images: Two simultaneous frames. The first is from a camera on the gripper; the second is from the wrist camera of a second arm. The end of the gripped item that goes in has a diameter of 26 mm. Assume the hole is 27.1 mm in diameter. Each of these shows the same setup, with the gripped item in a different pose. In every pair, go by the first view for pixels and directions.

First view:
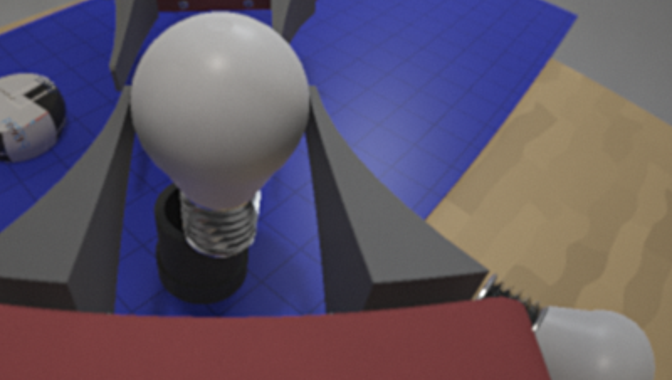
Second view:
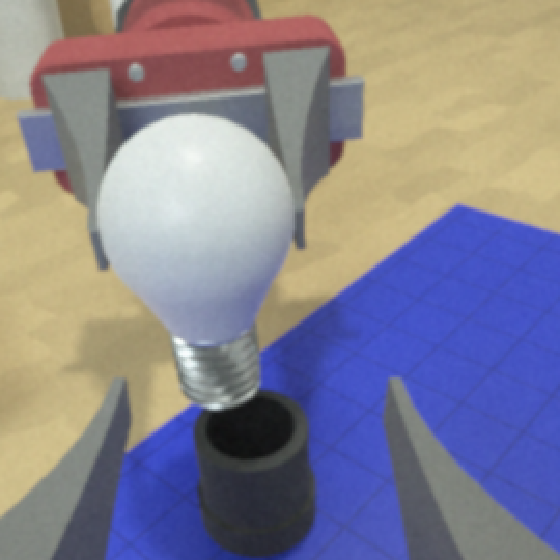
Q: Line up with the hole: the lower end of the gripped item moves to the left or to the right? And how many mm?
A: left, 7 mm
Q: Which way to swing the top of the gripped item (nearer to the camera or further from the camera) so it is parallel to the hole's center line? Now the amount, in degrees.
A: 0.0 deg
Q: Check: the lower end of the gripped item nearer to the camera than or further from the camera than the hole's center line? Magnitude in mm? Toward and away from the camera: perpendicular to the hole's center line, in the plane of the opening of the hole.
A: nearer, 15 mm
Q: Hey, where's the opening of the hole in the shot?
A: (199, 207)
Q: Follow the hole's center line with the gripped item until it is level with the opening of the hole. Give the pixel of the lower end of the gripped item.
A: (220, 238)

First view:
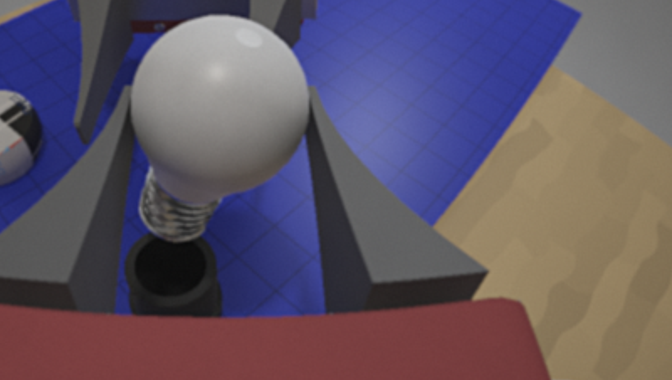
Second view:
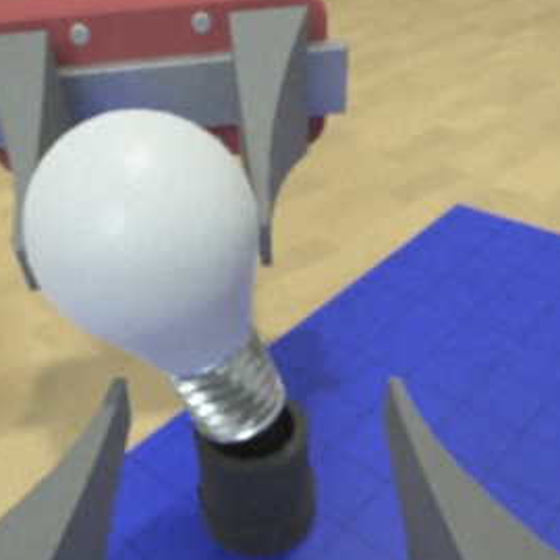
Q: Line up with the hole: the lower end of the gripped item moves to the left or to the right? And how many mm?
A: left, 4 mm
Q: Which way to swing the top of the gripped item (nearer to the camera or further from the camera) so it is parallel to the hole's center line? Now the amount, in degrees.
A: further, 4.2 deg
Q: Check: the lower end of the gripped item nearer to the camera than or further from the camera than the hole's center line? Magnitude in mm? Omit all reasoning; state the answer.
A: further, 11 mm
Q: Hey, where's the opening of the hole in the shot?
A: (170, 265)
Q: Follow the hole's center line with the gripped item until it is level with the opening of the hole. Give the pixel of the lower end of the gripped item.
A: (176, 240)

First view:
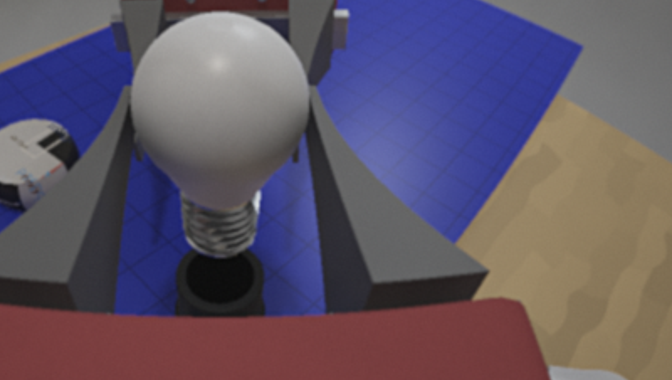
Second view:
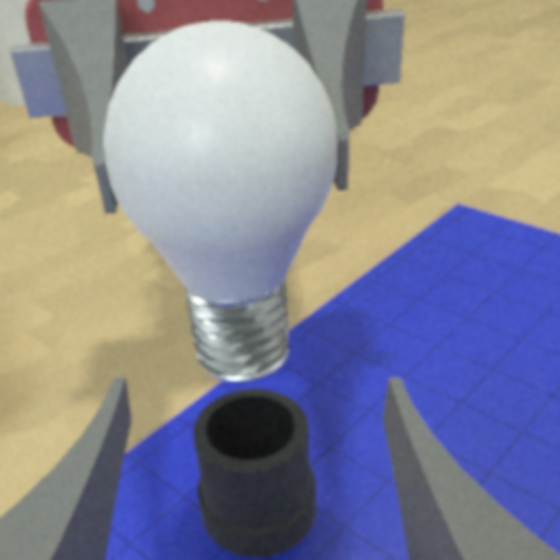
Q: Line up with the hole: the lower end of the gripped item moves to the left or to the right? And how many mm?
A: 0 mm
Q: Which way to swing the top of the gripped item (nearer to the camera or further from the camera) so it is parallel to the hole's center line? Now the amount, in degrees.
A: 0.0 deg
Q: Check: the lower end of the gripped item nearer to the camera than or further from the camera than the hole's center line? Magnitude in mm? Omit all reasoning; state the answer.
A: 0 mm
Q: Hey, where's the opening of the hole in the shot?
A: (220, 274)
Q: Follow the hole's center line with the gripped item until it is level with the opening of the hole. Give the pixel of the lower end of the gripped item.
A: (220, 274)

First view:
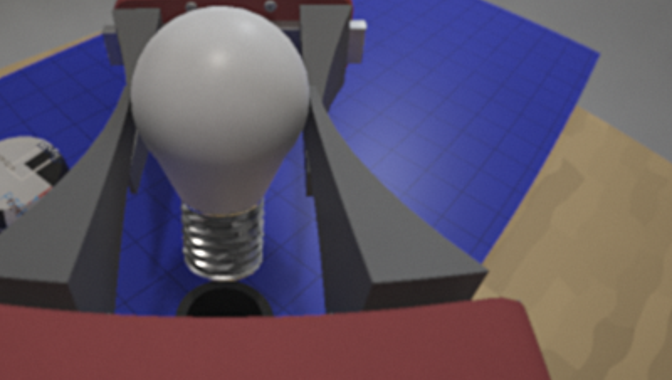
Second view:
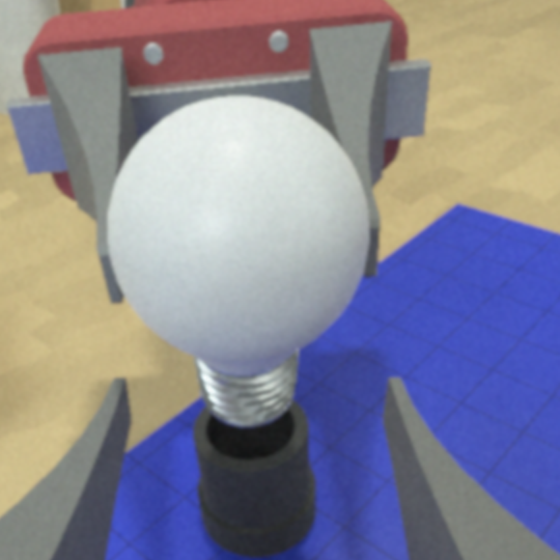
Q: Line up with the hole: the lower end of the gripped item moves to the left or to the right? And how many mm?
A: right, 1 mm
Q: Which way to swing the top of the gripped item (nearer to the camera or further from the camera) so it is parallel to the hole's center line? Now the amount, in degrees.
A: nearer, 17.0 deg
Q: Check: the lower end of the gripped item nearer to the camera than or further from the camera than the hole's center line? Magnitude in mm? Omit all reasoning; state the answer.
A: further, 9 mm
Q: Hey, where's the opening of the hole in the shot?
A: (224, 319)
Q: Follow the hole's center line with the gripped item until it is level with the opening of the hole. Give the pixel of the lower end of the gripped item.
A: (223, 297)
